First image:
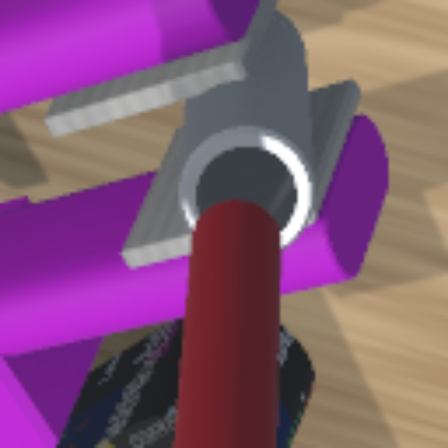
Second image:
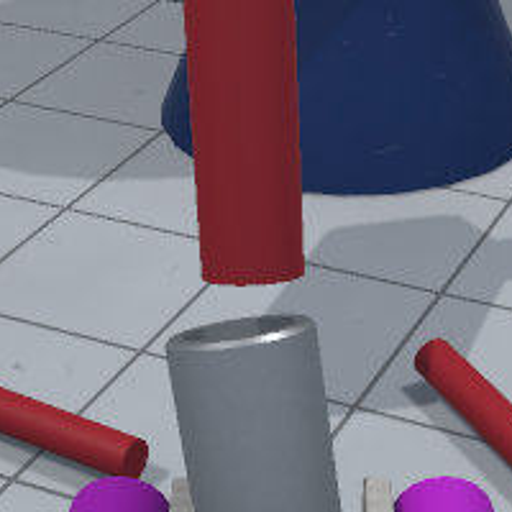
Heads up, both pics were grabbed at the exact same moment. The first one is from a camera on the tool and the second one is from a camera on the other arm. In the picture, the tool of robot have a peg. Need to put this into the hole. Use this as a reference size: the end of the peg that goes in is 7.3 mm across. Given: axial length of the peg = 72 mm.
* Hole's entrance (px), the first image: (246, 196)
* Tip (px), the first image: (236, 241)
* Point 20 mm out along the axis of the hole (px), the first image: (245, 303)
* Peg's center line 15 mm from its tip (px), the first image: (230, 345)
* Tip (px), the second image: (253, 275)
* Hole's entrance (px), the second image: (239, 328)
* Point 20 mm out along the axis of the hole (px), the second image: (193, 35)
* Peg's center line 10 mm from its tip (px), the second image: (245, 126)
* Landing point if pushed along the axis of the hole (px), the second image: (261, 328)
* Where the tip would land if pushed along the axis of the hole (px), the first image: (236, 223)
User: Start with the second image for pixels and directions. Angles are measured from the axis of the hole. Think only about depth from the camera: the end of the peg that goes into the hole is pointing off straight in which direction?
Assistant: Away from the camera
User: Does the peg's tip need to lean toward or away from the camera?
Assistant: It needs to lean toward the camera.
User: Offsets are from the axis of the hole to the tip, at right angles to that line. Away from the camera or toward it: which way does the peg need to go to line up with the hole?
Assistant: away
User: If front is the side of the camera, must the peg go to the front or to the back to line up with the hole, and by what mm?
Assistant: To the back, 2 mm.
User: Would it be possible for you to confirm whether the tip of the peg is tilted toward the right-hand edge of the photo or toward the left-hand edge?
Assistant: It is tilted toward the left-hand edge.
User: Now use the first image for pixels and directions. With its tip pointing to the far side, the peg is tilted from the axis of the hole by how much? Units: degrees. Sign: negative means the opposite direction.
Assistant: -7
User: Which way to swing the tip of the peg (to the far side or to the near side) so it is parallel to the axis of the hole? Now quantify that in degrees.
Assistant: 7 degrees to the far side
